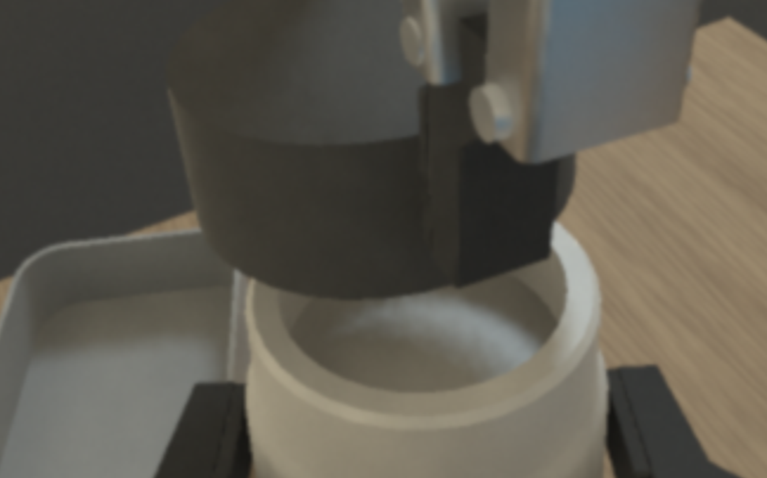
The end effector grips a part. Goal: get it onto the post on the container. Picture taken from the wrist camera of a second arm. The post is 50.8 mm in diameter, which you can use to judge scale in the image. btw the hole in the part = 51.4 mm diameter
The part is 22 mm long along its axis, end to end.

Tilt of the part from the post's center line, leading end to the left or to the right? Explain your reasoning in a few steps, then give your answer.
Leading end at (385, 168)
20 mm back along its center line: (369, 45)
If it were straight, that would be at (378, 44)
The difference has a component of 8.5 px to the left
At about 7.3 px/mm, that's 8.5 / 7.3 = 1.2 mm
Its back end leans asin(1.2 / 20) = 3° that way, so its leading end points to the right
=> right
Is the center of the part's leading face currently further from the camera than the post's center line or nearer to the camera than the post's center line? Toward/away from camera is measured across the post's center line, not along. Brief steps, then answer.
Leading end at (385, 168), post at (421, 278)
Gap along the axis ≈ 14.8 mm
Pushed straight on, it lands at (390, 251)
Its miss has a component of 28.7 px further from the camera
Scale that way ≈ 4.5 px/mm
Offset = 28.7 / 4.5 = 6.4 mm
=> further
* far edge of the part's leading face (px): (383, 78)
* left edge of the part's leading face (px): (199, 187)
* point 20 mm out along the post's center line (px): (416, 161)
